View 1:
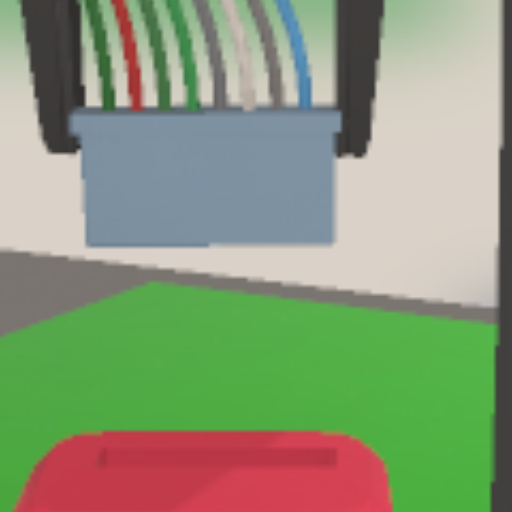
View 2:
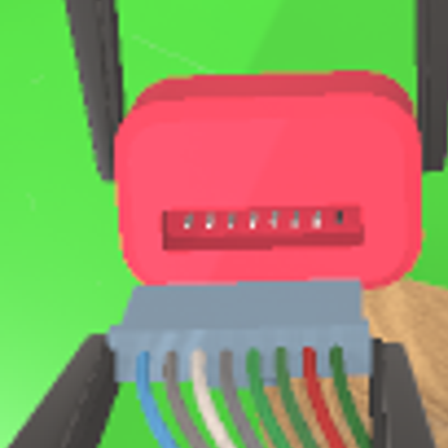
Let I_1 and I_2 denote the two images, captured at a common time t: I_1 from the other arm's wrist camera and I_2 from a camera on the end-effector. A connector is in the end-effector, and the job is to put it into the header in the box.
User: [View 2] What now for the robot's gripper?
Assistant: It's lined up and straight, so push it straight in.
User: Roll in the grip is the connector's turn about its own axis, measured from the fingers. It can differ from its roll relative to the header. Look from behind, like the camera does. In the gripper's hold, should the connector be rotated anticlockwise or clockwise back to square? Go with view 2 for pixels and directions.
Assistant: It should be rotated clockwise by 3 degrees.
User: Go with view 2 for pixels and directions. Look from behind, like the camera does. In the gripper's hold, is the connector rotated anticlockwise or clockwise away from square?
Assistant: It's rotated anticlockwise by 3 degrees.
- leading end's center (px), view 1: (211,240)
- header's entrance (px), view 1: (216,457)
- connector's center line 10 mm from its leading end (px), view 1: (208,150)
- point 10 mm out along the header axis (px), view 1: (214,376)
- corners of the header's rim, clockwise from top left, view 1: (101,447), (334,447), (335,467), (94,467)
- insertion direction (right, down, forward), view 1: [0.00, 0.94, 0.34]
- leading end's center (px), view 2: (248,302)
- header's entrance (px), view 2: (262,228)
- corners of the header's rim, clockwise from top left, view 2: (159,210), (362,204), (364,246), (162,252)
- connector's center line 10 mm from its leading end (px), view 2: (242,337)
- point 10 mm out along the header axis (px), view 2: (257,254)
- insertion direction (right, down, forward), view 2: [0.02, -0.27, 0.96]
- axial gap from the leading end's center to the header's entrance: 26 mm
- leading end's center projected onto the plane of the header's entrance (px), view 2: (262,227)
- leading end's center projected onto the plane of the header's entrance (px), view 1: (216,457)
